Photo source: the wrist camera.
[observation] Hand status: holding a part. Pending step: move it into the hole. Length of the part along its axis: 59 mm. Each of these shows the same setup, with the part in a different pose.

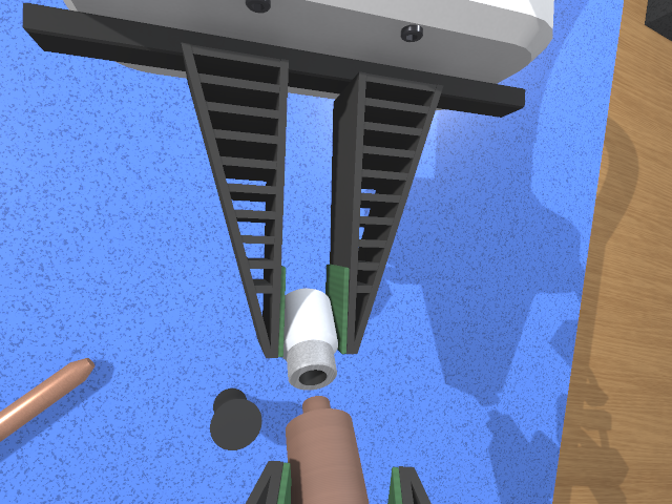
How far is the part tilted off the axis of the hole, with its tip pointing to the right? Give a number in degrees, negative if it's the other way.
-0.9
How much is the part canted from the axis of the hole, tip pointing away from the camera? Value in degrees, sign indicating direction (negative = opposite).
0.2
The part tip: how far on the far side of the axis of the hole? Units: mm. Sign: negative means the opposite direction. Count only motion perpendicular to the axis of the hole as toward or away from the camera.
4
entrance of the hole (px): [313, 377]
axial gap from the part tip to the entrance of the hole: 4 mm

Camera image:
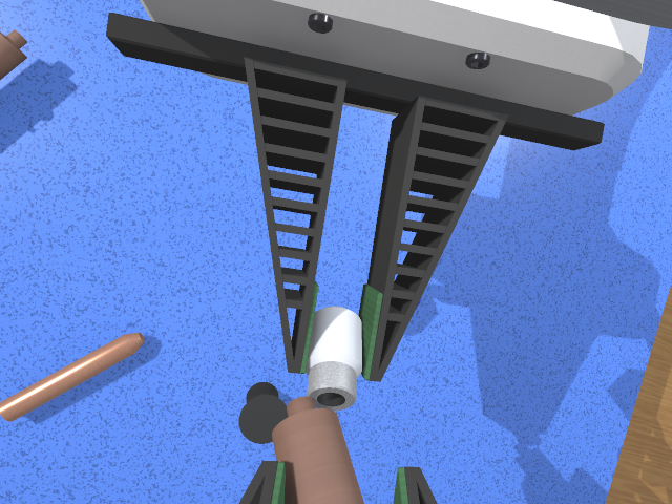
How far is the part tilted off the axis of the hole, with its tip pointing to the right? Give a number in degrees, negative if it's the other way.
-18.7
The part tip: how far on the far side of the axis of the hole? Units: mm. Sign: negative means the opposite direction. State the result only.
1
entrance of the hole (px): [331, 399]
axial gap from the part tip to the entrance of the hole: 1 mm

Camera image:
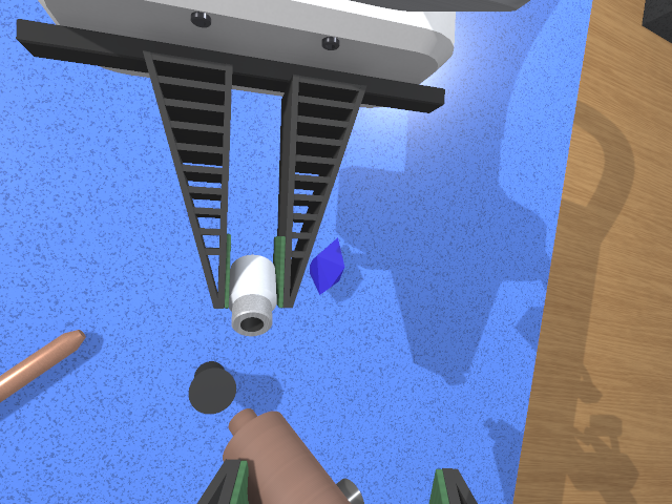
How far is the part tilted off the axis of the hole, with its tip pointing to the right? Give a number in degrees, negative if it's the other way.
-31.7
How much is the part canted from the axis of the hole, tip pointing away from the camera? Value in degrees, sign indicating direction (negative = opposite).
5.7
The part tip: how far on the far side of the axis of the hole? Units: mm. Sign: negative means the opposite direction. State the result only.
-4
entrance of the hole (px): [252, 324]
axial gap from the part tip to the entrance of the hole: 30 mm

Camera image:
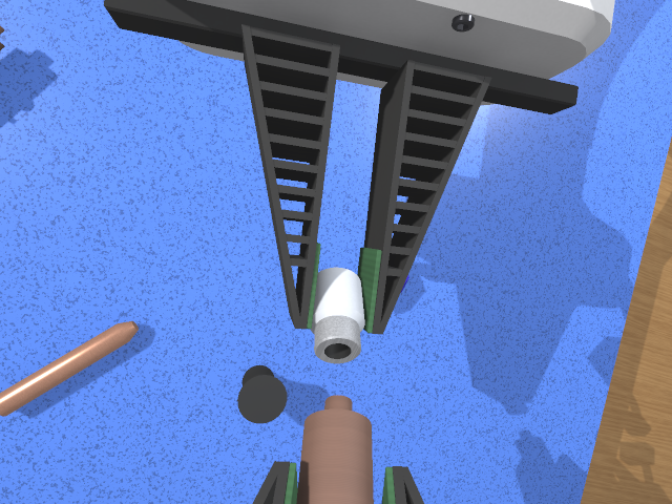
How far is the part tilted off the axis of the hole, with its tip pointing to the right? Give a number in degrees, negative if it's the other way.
3.7
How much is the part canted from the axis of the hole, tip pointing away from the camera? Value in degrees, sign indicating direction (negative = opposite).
0.3
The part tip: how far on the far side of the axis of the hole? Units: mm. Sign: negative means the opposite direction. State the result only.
5
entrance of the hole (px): [337, 351]
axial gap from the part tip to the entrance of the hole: 11 mm

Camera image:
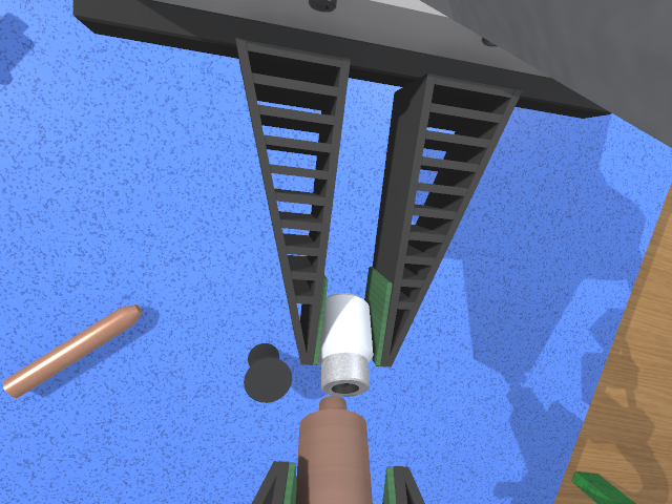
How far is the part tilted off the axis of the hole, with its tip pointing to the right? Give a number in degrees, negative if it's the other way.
0.0
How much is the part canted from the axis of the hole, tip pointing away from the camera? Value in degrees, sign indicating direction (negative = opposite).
10.3
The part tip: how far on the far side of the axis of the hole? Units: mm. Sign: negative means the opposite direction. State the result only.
0
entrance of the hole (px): [345, 388]
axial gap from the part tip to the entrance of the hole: 3 mm

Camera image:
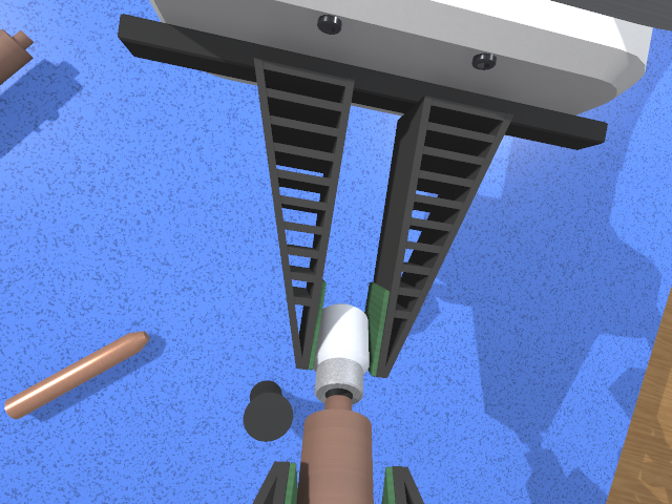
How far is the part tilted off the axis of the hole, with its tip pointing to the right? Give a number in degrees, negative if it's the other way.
0.0
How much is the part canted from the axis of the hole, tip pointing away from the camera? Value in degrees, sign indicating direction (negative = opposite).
0.0
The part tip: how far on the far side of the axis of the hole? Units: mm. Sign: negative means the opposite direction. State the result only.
0
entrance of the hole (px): [338, 395]
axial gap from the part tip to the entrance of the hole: 2 mm

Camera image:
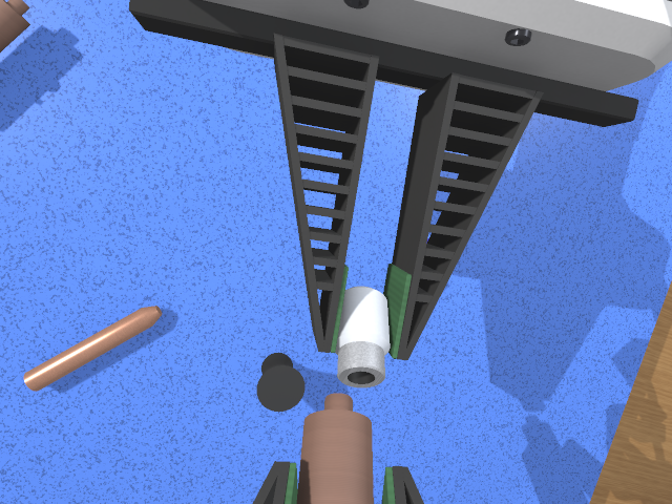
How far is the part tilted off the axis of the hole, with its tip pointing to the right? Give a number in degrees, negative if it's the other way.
-0.1
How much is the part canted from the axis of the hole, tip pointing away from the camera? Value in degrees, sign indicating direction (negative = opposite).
0.4
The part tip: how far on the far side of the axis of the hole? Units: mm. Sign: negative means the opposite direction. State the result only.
0
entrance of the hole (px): [361, 378]
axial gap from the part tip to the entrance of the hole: 5 mm

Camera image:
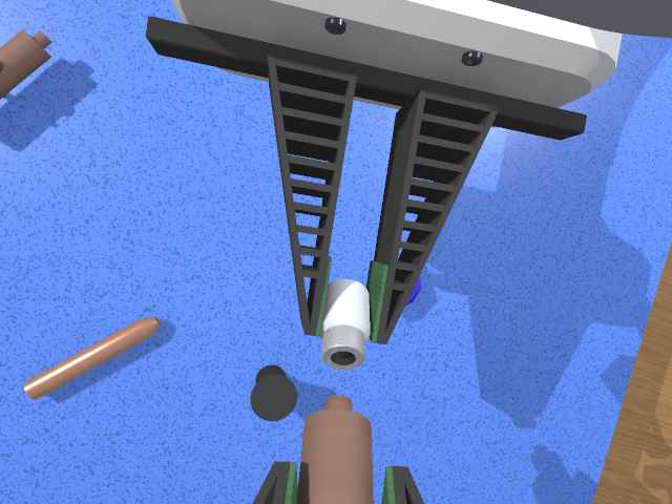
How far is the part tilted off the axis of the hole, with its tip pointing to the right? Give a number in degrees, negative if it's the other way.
0.0
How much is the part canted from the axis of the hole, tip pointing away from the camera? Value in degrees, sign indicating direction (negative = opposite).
0.0
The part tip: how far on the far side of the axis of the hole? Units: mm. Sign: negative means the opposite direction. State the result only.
-3
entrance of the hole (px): [343, 358]
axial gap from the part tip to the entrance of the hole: 14 mm
